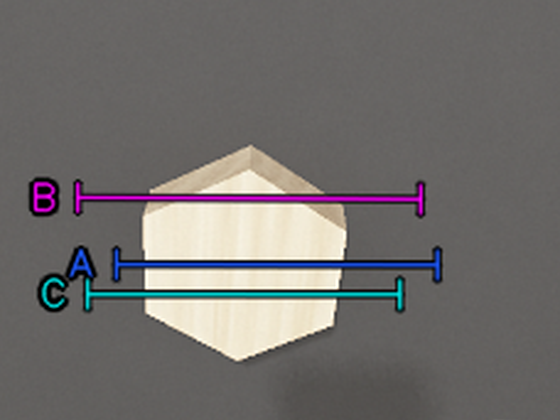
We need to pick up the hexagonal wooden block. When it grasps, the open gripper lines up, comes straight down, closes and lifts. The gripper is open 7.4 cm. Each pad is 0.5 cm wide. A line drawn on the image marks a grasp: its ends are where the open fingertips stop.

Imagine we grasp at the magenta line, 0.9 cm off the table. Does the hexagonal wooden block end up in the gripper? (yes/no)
no
